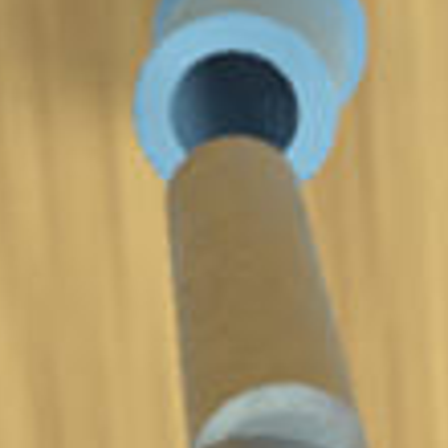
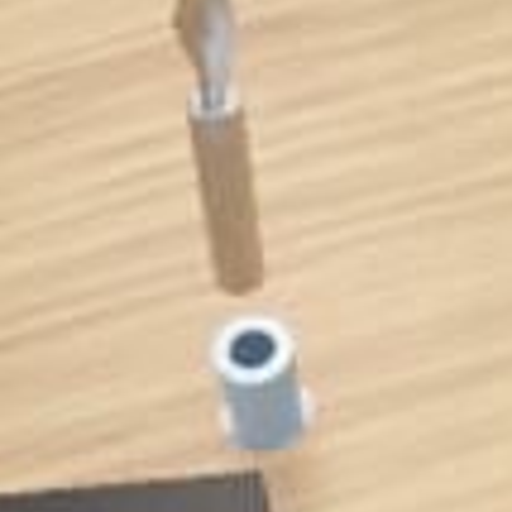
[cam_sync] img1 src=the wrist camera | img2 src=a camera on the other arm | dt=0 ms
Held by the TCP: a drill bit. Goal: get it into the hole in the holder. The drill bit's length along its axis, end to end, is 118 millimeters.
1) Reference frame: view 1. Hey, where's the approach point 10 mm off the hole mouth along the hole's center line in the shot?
(224, 141)
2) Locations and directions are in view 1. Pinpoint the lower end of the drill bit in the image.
(232, 195)
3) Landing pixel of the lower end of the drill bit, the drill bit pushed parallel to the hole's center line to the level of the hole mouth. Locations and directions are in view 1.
(256, 120)
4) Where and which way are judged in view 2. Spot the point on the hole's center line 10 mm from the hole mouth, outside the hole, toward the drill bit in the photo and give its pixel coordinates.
(247, 325)
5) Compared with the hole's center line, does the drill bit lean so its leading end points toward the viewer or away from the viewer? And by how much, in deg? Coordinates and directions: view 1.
0°
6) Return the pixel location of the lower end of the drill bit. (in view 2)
(240, 282)
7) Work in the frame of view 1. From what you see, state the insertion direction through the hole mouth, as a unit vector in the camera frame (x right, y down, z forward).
[-0.02, -0.19, 0.98]
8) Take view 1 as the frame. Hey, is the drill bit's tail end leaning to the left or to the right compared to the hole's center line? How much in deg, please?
right, 10°
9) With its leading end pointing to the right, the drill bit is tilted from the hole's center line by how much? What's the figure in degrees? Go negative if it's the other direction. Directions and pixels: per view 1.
-10
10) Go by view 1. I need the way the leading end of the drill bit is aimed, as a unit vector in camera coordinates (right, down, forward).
[-0.18, -0.24, 0.95]
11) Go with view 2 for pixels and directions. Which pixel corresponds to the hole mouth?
(252, 348)
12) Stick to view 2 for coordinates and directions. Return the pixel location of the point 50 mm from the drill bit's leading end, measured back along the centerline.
(215, 109)
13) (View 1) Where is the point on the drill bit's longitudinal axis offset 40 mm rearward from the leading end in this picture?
(267, 389)
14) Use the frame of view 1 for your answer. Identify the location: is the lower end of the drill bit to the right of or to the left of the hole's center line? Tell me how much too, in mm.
right, 2 mm
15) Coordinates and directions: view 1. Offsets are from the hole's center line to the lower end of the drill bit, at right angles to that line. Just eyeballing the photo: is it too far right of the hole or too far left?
It's too far right.
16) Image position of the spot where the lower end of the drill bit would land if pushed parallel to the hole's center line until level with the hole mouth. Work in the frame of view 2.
(253, 341)
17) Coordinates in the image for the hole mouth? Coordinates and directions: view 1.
(234, 112)
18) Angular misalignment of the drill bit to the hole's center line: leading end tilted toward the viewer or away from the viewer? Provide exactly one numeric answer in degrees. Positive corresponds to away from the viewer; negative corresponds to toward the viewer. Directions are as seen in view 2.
-9
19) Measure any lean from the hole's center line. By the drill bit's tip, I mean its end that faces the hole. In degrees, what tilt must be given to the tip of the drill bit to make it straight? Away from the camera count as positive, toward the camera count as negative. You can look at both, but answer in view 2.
+9°
